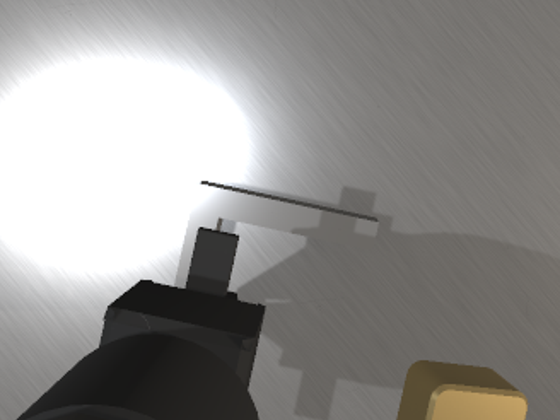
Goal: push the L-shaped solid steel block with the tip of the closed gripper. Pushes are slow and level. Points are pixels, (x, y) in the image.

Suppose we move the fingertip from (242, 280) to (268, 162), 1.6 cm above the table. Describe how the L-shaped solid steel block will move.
It slides along with almost no turn.
